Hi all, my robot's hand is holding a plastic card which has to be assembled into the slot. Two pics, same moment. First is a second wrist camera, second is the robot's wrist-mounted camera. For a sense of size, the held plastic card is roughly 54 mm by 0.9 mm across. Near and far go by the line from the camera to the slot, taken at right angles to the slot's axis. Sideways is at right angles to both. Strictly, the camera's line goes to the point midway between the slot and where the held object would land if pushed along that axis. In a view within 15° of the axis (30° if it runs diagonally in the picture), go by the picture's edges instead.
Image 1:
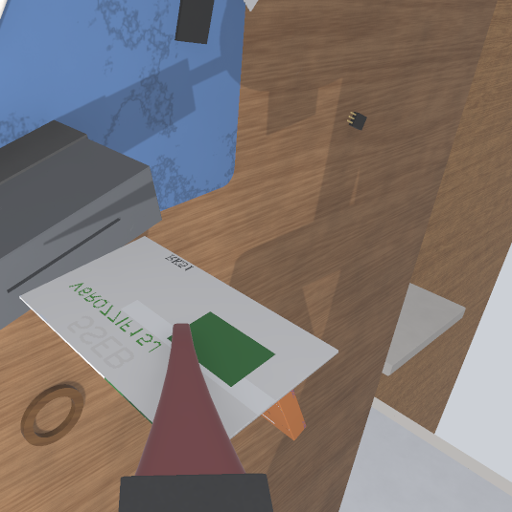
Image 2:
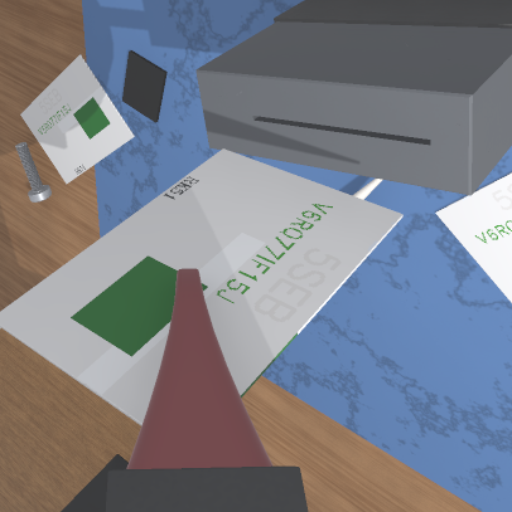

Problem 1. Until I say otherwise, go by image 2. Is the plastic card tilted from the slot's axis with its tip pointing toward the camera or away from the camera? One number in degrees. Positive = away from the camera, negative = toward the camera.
0.0
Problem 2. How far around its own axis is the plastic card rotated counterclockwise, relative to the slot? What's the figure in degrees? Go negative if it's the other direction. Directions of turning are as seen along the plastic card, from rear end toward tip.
-10.1
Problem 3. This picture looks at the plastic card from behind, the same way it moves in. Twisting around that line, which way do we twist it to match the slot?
Counterclockwise.
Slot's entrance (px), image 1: [66, 253]
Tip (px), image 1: [86, 264]
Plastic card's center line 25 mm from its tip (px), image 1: [128, 295]
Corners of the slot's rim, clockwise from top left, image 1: [8, 289], [118, 217], [119, 220], [9, 292]
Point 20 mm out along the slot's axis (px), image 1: [95, 274]
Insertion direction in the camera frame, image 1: [-0.63, -0.39, 0.67]
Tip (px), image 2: [306, 179]
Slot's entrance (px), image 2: [333, 129]
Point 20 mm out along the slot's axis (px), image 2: [296, 160]
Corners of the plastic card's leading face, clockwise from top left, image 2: [227, 149], [398, 211], [397, 214], [227, 152]
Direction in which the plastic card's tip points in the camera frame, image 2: [0.66, -0.46, 0.60]
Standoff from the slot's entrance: 19.5 mm
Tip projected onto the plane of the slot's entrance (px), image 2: [341, 148]
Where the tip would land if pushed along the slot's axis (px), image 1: [58, 244]
